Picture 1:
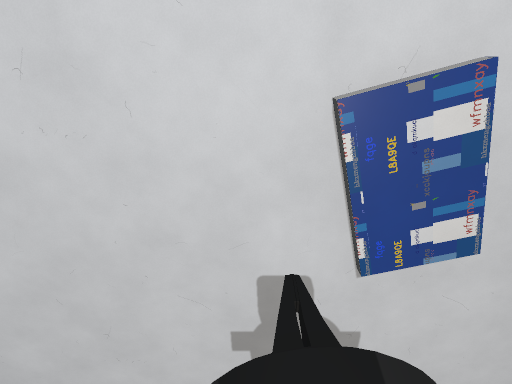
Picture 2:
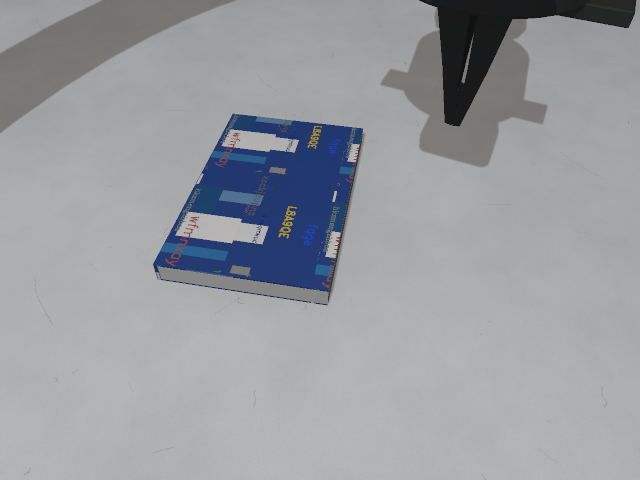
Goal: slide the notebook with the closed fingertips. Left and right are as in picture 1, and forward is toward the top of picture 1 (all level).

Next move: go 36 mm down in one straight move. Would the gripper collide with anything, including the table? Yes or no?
No
